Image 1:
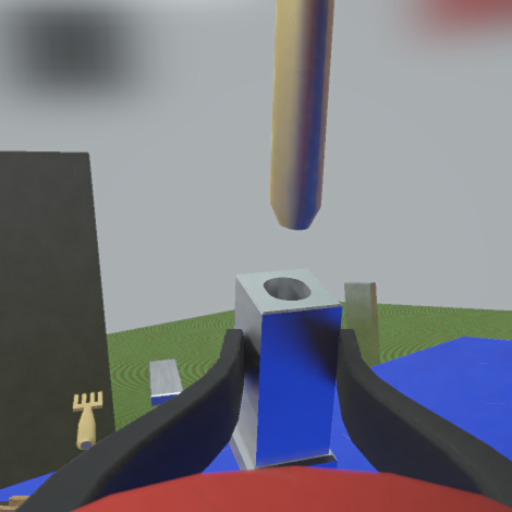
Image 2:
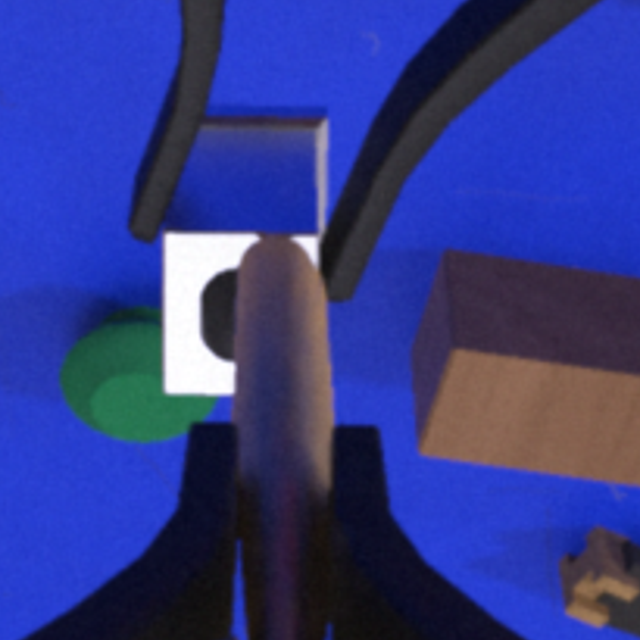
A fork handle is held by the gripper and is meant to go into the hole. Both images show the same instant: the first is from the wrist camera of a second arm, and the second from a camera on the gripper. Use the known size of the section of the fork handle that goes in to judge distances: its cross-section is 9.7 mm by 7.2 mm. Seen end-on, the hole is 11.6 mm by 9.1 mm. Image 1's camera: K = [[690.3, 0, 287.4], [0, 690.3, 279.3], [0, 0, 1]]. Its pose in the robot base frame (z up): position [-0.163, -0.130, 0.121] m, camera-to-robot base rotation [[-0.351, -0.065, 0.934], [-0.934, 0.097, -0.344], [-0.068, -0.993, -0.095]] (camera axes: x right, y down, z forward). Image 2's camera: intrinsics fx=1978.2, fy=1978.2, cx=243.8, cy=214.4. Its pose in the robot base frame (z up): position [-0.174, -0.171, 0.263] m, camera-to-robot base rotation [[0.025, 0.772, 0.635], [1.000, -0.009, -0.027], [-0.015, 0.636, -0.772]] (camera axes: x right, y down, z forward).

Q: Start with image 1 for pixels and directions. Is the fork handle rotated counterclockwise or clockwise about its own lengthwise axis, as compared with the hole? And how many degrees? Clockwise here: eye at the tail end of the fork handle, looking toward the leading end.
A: Counterclockwise, 25.8°

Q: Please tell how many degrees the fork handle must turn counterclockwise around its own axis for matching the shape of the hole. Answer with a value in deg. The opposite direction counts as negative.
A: -25.8

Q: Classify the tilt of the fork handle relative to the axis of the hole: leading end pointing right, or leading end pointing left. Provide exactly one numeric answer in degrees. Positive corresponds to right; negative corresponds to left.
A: 0.5

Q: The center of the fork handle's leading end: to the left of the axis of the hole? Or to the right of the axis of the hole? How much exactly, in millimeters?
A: Right, 0.6 mm

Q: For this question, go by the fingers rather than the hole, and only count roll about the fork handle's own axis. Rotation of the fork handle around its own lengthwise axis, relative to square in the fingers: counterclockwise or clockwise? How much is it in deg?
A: Counterclockwise, 25.8°

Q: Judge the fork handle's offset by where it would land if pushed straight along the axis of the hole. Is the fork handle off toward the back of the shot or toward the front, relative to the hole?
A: Toward the front
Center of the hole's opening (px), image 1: (287,288)
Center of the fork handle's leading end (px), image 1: (293,224)
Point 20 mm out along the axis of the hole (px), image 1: (292,194)
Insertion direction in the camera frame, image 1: [-0.05, 0.91, 0.40]
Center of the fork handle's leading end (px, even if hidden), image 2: (281,266)
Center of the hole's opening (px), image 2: (239,315)
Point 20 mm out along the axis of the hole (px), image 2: (234,395)
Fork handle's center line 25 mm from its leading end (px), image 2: (282,374)
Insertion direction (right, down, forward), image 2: [0.02, -0.34, 0.94]
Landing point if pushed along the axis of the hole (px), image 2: (282,201)
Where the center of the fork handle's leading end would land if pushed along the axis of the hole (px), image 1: (288,319)

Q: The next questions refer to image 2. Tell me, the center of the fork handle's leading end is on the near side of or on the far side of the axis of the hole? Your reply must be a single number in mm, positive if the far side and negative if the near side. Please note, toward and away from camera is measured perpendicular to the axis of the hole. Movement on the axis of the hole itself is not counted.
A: -13.2

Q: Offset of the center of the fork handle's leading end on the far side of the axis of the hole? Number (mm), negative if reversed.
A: -13.2

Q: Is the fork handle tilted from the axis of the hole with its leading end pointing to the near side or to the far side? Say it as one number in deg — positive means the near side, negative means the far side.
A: 0.0
